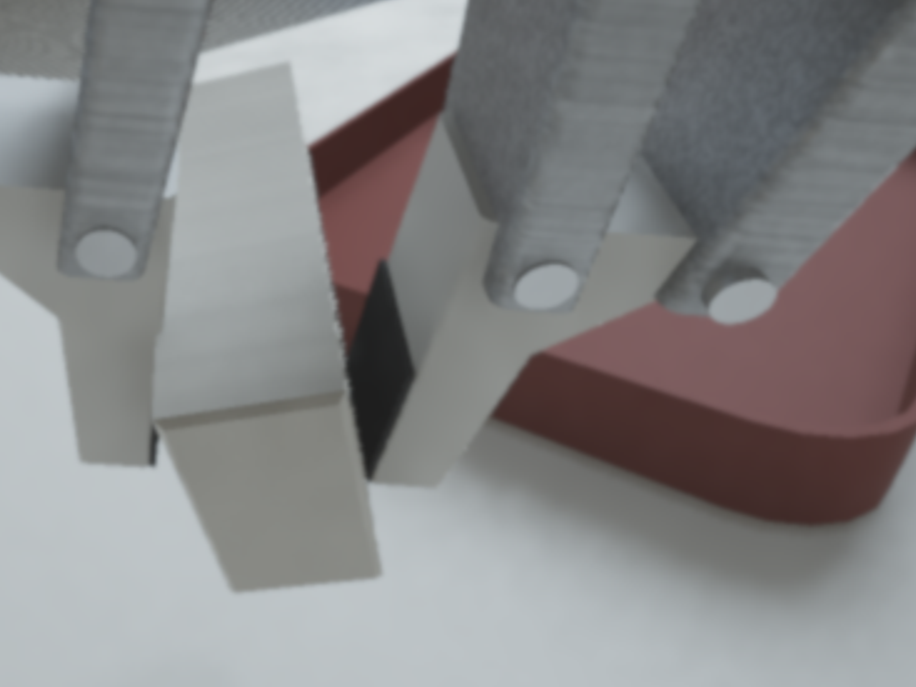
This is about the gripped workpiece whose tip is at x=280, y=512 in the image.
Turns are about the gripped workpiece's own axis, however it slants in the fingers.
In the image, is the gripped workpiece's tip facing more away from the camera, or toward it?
toward

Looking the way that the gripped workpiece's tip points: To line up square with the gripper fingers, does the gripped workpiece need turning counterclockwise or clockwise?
counterclockwise
